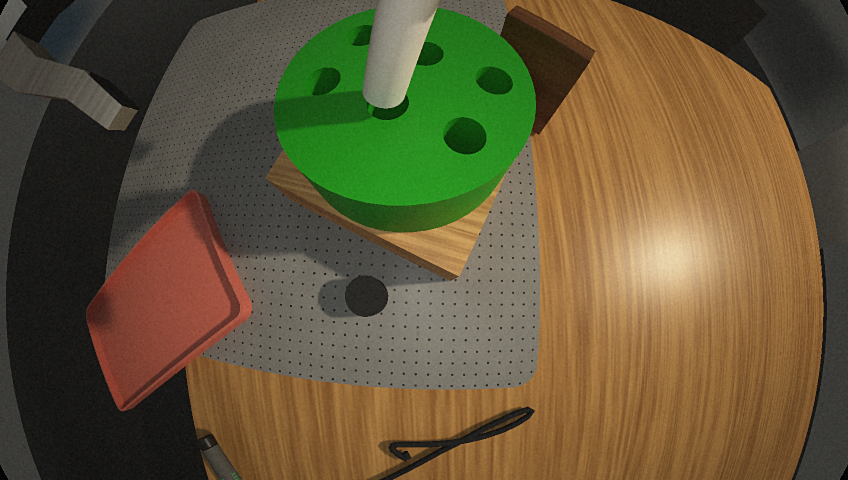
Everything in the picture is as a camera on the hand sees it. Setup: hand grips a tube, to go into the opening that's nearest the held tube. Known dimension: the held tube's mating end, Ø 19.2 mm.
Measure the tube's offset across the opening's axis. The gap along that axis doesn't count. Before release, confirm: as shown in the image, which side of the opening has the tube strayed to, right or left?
Left
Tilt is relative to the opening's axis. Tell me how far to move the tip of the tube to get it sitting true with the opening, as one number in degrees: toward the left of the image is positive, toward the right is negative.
-13°
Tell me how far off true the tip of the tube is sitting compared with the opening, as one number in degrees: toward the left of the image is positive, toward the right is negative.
13°
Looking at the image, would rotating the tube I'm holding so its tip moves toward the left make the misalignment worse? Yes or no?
Yes
